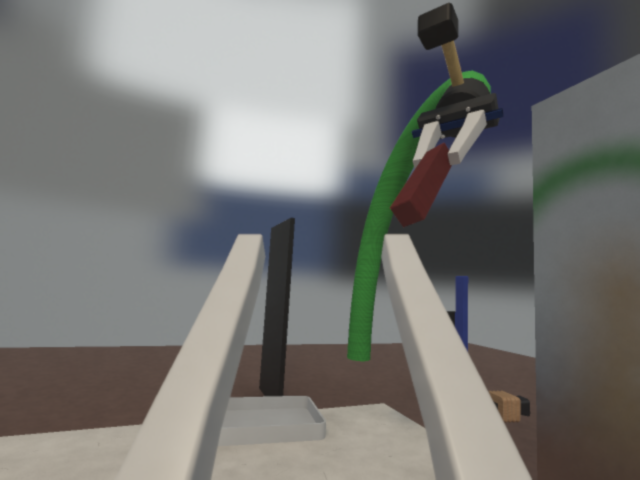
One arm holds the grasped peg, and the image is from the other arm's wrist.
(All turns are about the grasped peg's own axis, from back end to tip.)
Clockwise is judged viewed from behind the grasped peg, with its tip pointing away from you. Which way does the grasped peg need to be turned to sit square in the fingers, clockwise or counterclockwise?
Counterclockwise

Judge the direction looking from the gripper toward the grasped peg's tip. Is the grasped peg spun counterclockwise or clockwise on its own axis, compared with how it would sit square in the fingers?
Clockwise
